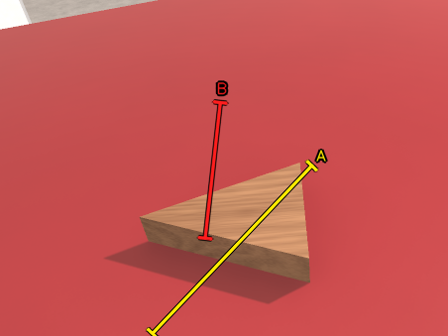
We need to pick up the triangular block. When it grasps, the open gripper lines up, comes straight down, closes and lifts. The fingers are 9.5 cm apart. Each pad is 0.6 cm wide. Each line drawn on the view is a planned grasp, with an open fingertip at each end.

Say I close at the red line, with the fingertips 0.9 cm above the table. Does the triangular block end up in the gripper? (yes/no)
no
